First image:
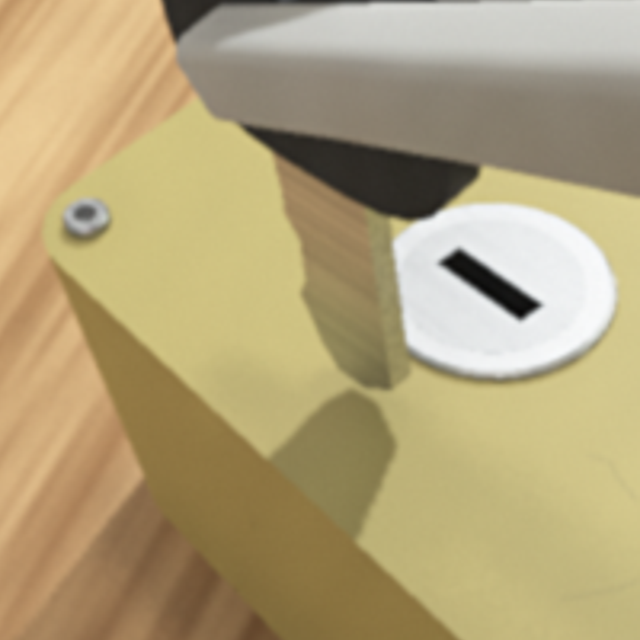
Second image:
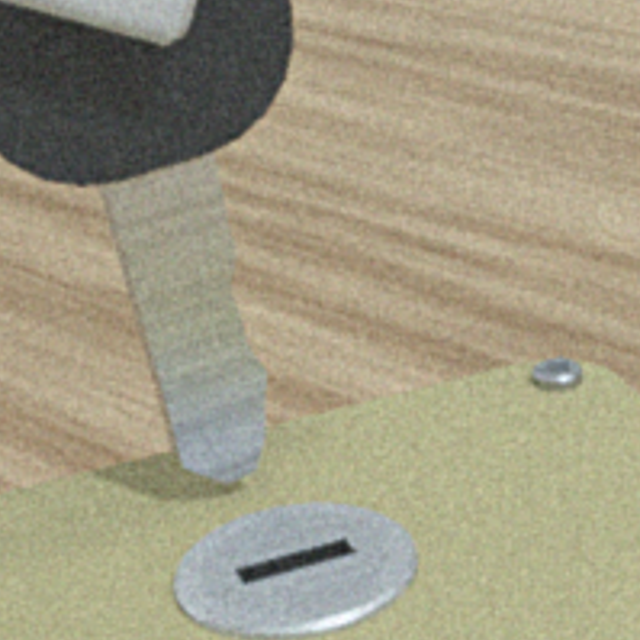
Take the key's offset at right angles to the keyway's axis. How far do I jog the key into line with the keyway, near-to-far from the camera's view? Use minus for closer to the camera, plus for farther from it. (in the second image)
-14.0 mm

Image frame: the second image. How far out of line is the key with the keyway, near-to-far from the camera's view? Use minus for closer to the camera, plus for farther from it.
+14.0 mm

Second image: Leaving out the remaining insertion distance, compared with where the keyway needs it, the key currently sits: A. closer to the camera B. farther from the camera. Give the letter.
B

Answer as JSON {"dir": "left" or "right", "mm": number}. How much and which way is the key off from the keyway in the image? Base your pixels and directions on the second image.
{"dir": "left", "mm": 3.6}

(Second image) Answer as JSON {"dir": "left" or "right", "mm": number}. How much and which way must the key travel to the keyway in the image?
{"dir": "right", "mm": 3.6}

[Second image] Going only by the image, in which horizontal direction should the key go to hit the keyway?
Rightward

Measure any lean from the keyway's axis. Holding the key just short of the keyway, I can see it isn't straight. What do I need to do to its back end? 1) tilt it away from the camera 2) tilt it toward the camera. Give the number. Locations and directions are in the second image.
1

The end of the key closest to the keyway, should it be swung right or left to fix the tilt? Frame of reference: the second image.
It should be swung left.

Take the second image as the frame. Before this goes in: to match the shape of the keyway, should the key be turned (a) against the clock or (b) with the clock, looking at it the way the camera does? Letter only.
b

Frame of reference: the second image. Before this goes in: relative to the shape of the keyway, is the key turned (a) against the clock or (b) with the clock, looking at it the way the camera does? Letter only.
a
